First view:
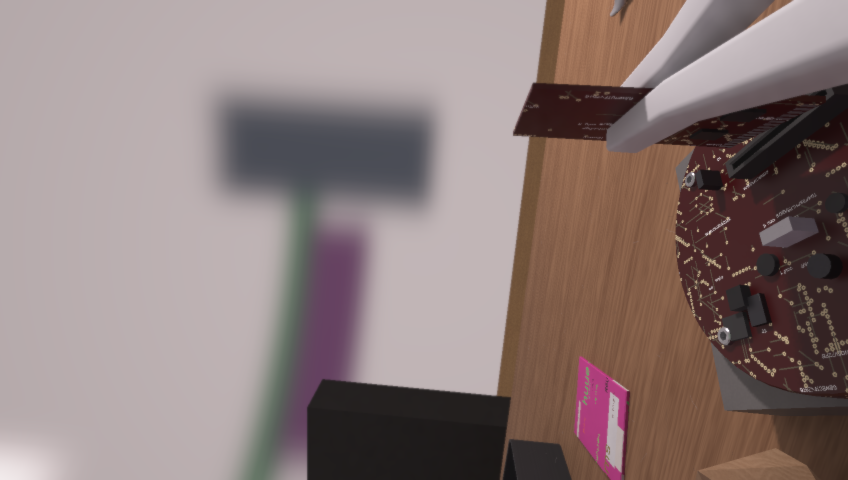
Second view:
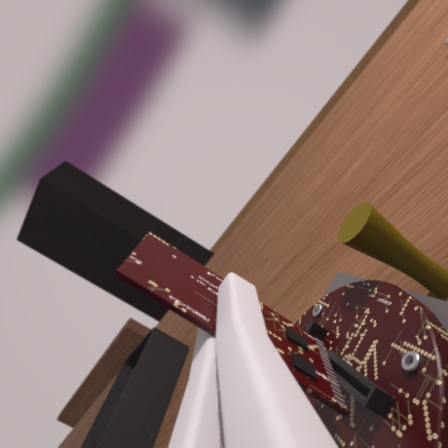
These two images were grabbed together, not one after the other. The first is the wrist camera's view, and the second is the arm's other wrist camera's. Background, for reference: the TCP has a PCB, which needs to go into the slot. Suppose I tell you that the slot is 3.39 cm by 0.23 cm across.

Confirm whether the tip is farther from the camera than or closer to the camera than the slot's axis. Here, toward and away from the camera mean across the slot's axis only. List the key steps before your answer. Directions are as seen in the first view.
The first view: tip at (771, 125), slot at (771, 134)
The second view: tip at (333, 374), slot at (338, 370)
Let g be the gap along the axis, d the offset away from the first view's camera, and s the offset downward in the first view
s ≈ -2.2 mm
In the first view it looks 0.4 mm out along the axis: 0.8 g + 0.59 d + 0.01 s = 0.4
In the second view it looks 1.8 mm across the axis (down is positive): -0.74 d + 0.67 s = 1.8
Solving: g = 3.8 mm, d = -4.4 mm
=> Closer
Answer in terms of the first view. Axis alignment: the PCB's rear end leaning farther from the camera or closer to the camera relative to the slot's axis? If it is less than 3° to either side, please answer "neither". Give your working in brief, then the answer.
If it were straight, the PCB would be seen about 54° from end-on
It's seen about 56° from end-on
Its rear end leans 56 - 54 = 2° farther from the camera, so its tip points closer to the camera
=> neither
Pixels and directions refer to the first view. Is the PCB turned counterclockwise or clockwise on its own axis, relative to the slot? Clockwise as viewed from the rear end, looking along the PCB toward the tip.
Clockwise
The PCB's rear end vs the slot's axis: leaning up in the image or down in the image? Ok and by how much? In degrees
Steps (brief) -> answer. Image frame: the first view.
Tip at (771, 125)
50 mm back along its center line: (589, 116)
If it were straight, that would be at (592, 114)
The difference has a component of 2.5 px down in the image
At about 3.67 px/mm, that's 2.5 / 3.67 = 0.7 mm
Its rear end leans asin(0.7 / 50) = 1° that way, so its tip points up in the image
=> 1° down
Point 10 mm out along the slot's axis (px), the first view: (736, 131)
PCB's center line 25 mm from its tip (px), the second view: (265, 332)
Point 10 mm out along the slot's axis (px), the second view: (313, 355)
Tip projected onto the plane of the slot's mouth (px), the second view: (343, 380)
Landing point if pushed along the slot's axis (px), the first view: (786, 126)
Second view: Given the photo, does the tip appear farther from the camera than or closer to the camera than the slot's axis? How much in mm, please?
4.7 mm closer
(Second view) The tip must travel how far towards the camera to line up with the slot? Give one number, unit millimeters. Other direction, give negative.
-4.7
